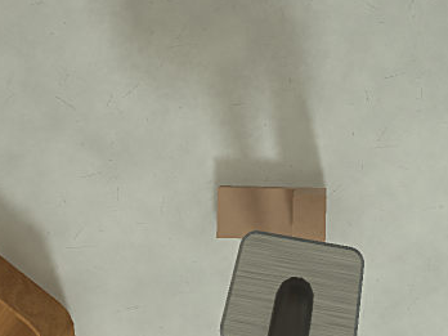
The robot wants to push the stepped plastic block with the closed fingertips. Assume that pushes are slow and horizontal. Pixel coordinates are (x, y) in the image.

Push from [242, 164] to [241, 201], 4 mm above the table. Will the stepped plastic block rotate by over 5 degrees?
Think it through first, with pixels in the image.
In the image, it goes mostly down.
The center of mass is at [287, 214].
The push's line passes left of the center of mass.
Pushing down, left of the center of mass, turns it counterclockwise.
Answer: Yes
